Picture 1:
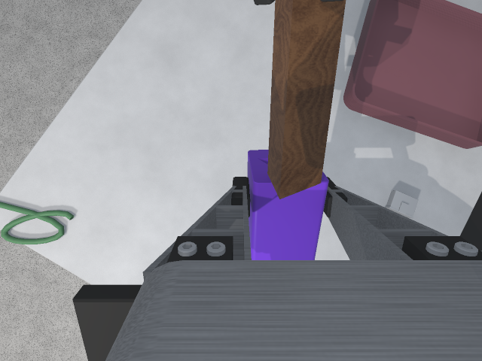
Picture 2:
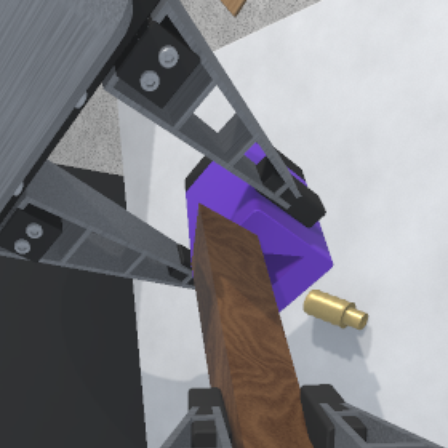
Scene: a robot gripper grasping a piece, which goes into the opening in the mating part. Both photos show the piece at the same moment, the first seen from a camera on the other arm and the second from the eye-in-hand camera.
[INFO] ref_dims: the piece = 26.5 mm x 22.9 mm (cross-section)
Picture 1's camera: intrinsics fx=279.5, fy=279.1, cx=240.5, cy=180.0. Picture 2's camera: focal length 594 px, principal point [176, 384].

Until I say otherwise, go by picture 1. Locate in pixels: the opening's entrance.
[284, 163]
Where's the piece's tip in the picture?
[288, 186]
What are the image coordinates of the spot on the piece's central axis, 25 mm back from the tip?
[293, 134]
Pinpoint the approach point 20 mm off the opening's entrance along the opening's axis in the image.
[287, 128]
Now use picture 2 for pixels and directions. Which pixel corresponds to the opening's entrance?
[262, 270]
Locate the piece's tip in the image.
[215, 233]
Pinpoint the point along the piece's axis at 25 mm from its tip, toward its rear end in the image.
[225, 279]
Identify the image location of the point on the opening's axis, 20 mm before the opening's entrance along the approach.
[269, 305]
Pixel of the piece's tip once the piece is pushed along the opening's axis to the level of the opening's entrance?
[215, 231]
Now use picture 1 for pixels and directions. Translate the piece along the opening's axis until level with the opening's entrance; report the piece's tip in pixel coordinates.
[288, 188]
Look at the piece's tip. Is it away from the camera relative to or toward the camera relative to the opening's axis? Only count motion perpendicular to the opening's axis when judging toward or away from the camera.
Toward
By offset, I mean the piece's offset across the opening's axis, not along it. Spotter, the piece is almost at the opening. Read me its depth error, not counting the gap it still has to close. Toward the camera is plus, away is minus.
+26 mm
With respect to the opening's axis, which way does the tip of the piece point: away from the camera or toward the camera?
Toward
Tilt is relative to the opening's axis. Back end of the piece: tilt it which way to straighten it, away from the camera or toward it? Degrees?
Toward the camera, 3°
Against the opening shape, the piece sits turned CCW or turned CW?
CW
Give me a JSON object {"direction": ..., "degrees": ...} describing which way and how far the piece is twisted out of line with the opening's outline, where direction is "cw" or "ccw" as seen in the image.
{"direction": "cw", "degrees": 27}
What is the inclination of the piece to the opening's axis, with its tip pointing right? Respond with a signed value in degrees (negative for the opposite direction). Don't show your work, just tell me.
1
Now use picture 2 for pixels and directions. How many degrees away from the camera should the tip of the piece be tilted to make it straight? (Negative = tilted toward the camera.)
2°
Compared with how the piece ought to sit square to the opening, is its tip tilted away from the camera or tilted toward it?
Toward it
